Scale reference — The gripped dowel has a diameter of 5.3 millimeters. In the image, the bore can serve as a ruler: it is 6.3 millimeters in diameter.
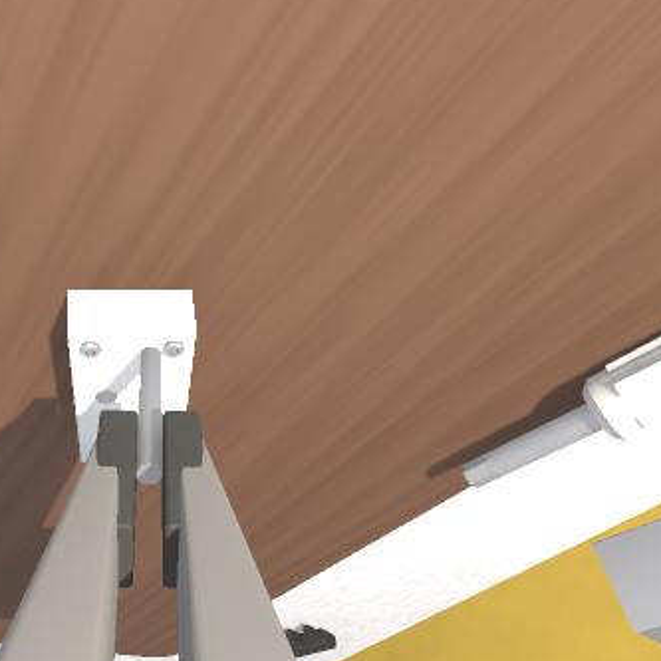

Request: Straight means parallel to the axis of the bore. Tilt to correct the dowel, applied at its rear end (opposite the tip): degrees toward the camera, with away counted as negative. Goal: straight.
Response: -20°

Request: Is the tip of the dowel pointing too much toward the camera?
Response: No

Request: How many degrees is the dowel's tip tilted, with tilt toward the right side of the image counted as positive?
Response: 3°

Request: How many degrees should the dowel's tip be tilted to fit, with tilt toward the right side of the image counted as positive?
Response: -3°

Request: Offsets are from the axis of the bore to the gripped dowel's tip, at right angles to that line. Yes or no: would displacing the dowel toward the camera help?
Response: No

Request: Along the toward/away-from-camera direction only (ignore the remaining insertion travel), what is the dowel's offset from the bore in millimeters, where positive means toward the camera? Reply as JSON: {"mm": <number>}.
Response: {"mm": 20}

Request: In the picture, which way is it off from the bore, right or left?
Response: right
